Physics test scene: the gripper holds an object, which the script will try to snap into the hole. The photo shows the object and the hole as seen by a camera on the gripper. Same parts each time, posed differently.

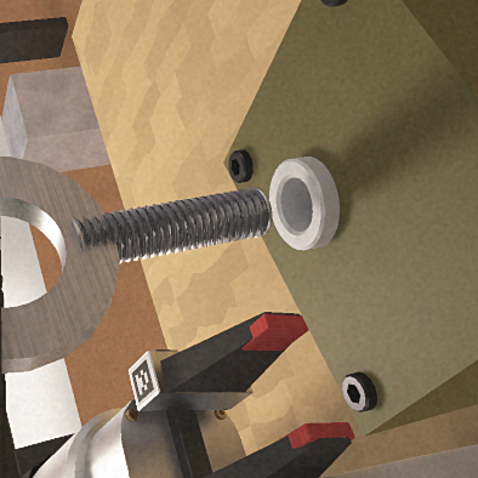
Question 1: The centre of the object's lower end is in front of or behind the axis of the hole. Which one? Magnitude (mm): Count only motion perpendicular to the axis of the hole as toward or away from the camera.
0.0 mm
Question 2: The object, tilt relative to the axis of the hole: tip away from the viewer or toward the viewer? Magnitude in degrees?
0 degrees
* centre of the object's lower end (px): (259, 211)
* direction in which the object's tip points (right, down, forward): [0.95, -0.18, 0.25]

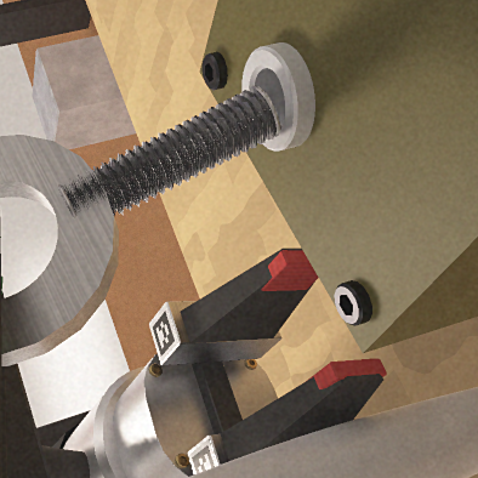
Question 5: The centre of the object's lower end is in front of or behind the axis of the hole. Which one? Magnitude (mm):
1.7 mm in front
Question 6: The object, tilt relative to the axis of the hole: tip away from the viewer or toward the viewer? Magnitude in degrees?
9 degrees toward
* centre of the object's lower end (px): (266, 110)
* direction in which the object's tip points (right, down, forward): [0.89, -0.45, -0.02]
